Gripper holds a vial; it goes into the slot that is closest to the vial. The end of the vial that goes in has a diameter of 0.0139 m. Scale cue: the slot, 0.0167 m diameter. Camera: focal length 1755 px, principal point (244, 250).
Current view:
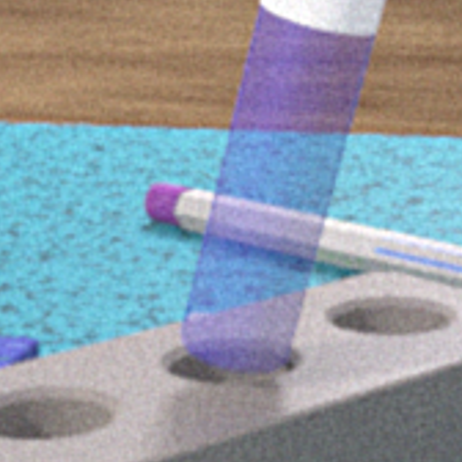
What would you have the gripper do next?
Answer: Swing the vial's top 15° left and 6° to the far side, pivoting on its tip. Move the vial 7.8 mm to the far side. Then slide it straight in.
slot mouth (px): (231, 359)
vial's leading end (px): (232, 351)
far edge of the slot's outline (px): (230, 340)
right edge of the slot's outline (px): (294, 358)
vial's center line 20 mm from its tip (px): (270, 205)
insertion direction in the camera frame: [0.02, 0.97, 0.26]
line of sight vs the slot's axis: 72°
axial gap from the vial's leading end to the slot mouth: 3.7 mm
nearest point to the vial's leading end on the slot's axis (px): (230, 333)
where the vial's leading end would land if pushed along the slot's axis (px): (233, 379)
